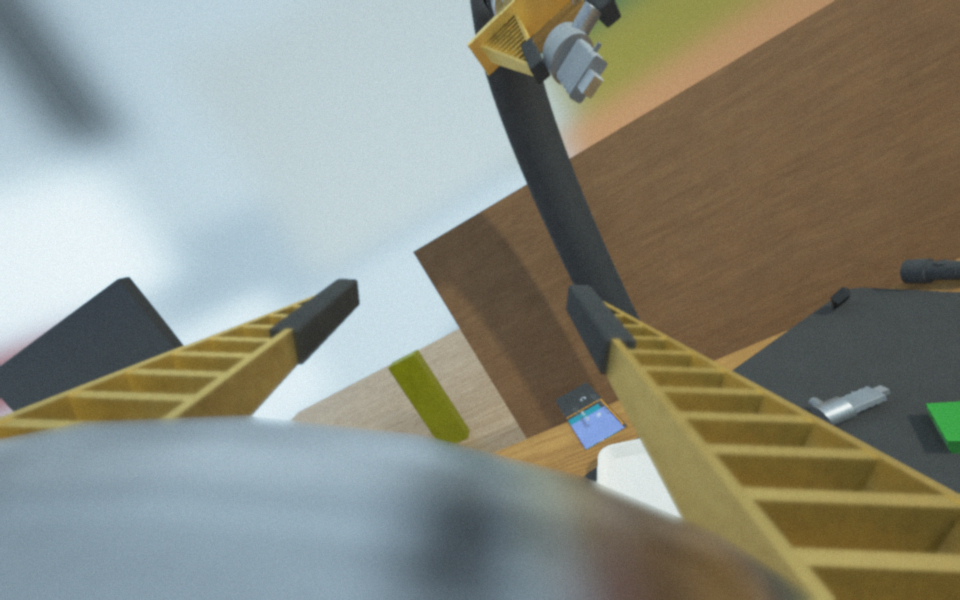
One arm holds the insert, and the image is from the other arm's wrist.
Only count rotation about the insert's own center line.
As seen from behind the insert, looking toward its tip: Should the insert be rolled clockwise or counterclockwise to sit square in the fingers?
counterclockwise

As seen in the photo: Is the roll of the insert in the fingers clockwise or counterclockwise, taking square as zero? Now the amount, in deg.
counterclockwise, 22 degrees

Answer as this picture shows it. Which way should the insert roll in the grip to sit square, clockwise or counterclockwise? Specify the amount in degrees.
clockwise, 22 degrees
